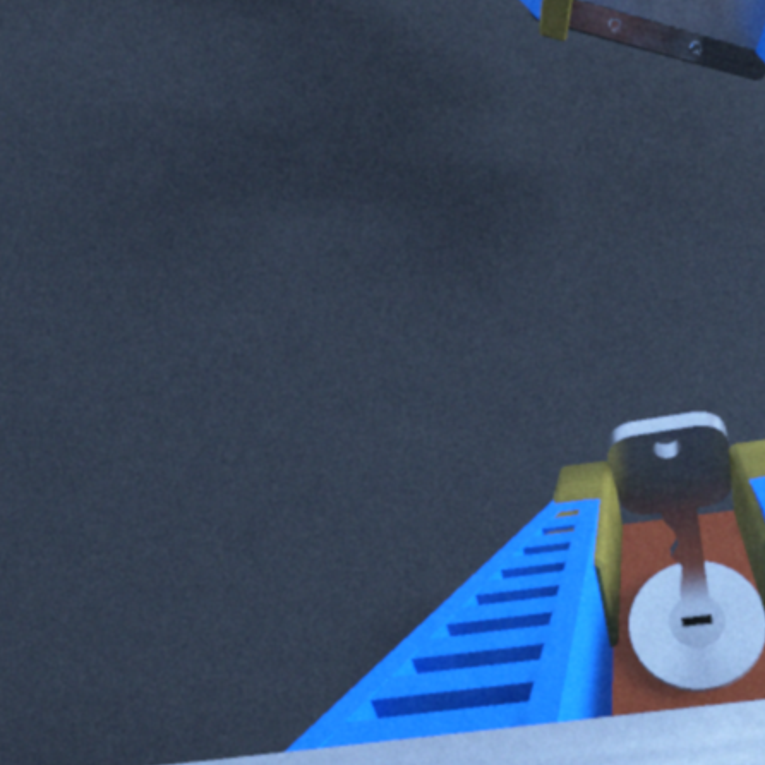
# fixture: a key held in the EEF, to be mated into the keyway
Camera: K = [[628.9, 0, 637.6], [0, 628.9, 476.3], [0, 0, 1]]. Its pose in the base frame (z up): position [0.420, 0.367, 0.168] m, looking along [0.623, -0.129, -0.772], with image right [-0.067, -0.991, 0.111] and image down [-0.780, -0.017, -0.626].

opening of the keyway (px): (696, 620)
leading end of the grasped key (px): (695, 608)
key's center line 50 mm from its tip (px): (664, 432)
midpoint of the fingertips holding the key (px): (674, 489)
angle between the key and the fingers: 68°
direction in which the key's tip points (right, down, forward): [0.16, 0.67, 0.72]
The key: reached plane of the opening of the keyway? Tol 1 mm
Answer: no
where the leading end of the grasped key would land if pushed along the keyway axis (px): (697, 625)
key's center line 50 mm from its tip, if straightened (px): (677, 452)
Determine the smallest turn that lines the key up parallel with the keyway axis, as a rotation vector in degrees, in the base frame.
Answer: [2, -5, 1]
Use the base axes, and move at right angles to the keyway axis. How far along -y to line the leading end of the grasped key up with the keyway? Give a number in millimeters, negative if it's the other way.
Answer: 0.1
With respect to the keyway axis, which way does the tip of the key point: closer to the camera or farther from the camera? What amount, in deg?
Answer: closer, 5°
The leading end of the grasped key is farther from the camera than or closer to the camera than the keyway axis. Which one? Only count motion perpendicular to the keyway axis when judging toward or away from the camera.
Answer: closer
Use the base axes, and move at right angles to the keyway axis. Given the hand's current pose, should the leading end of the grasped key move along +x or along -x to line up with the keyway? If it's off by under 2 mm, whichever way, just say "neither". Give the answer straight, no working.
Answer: neither
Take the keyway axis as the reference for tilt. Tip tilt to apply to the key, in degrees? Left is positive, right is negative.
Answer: +2°
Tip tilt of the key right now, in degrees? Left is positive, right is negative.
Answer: -2°
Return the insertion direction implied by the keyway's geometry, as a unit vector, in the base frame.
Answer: [0.00, -0.23, -0.97]
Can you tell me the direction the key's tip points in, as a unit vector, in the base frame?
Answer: [-0.09, -0.26, -0.96]
